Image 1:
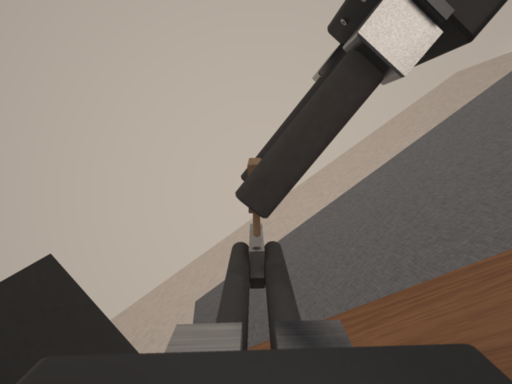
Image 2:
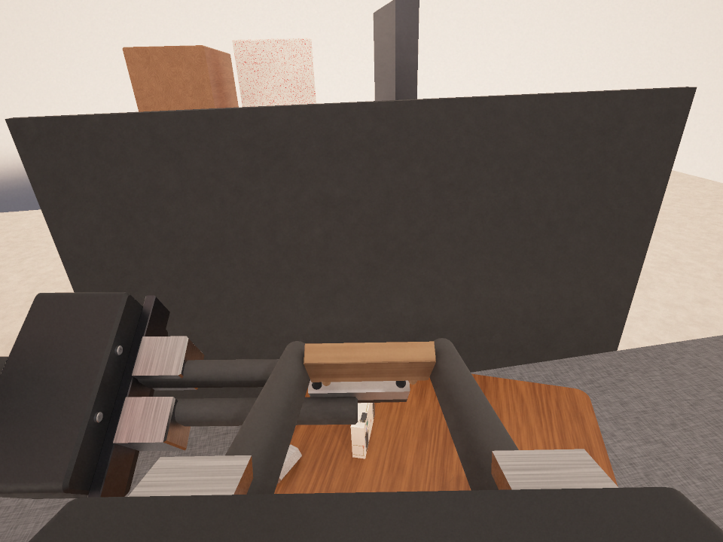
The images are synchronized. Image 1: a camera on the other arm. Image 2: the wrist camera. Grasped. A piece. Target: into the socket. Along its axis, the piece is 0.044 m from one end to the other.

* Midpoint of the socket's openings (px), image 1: (256, 235)
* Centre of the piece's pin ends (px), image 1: (256, 225)
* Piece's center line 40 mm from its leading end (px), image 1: (255, 166)
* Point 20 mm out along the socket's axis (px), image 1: (255, 206)
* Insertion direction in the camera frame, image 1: [0.02, 0.98, 0.19]
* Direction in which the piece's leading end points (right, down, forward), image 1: [0.02, 0.98, 0.19]
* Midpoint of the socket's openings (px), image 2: (358, 383)
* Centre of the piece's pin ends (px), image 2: (369, 381)
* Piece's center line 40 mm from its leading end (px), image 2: (369, 355)
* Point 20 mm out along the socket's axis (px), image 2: (357, 372)
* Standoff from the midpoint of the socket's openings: 6 mm
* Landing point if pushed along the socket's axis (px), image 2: (369, 384)
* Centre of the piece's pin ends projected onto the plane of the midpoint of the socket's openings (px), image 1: (256, 232)
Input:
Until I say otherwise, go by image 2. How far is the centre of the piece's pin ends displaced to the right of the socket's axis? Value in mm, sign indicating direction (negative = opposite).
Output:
6
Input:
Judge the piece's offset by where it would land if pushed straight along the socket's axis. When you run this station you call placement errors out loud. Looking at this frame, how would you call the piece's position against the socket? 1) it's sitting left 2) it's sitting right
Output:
2
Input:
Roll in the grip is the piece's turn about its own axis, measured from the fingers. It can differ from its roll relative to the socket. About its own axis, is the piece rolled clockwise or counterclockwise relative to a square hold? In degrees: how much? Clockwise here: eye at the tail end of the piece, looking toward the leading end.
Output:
0°
